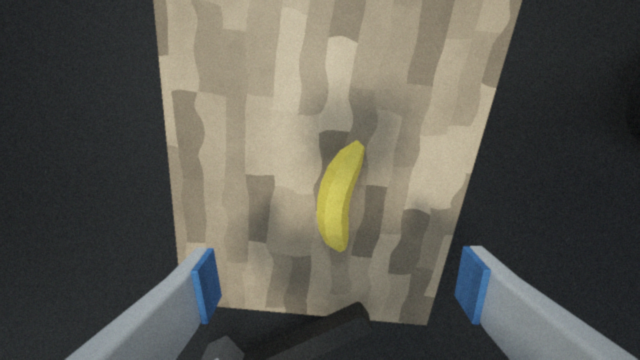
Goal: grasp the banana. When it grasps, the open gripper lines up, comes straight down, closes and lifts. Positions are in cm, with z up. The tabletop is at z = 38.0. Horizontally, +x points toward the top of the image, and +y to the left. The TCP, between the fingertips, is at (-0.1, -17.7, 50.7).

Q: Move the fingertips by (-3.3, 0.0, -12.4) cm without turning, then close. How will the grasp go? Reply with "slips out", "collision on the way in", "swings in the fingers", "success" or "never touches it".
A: success

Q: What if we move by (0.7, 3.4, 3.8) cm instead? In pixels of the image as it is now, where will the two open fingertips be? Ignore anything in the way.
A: (20, 347) and (398, 348)

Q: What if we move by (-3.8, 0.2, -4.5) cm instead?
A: (251, 275) and (407, 275)

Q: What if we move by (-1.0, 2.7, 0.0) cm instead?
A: (155, 291) and (384, 290)

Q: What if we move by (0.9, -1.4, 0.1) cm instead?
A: (251, 255) and (501, 254)
